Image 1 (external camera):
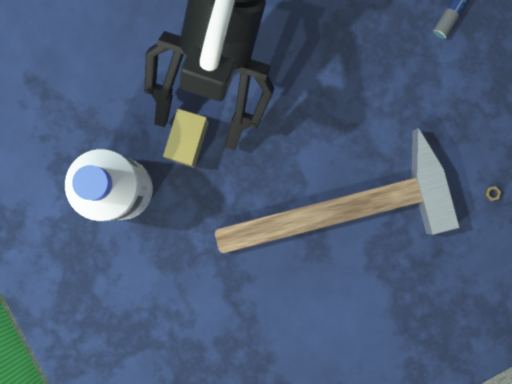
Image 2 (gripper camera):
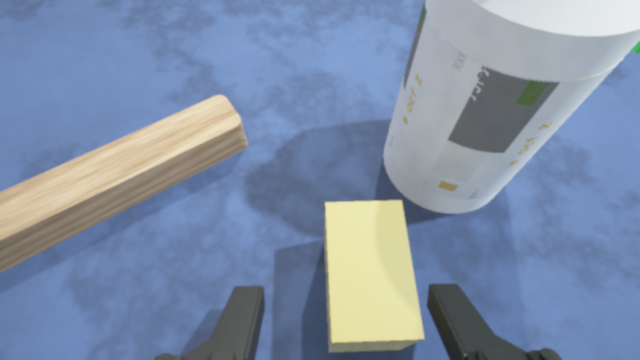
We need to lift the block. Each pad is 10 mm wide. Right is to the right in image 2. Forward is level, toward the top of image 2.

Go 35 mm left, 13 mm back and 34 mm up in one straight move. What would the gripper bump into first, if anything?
The block
